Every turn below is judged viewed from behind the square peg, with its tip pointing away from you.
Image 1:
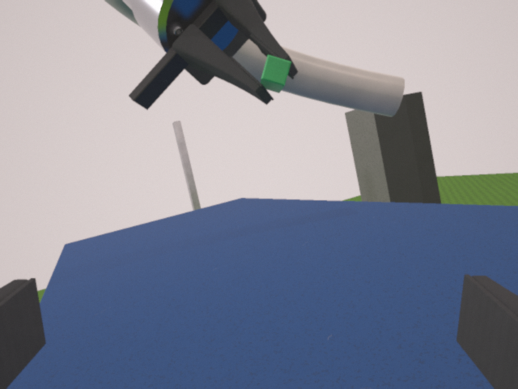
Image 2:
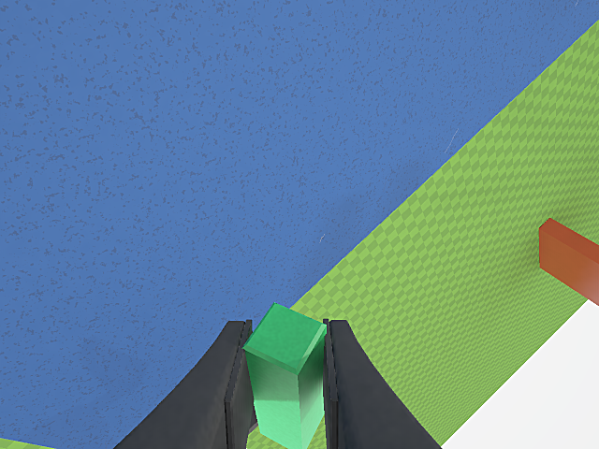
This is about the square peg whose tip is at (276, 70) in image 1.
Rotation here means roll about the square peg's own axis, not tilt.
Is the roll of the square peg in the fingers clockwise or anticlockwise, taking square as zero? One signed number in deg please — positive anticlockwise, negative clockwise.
-28
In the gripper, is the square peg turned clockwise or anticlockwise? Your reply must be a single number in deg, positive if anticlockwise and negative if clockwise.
-28
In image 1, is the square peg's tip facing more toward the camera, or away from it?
Toward
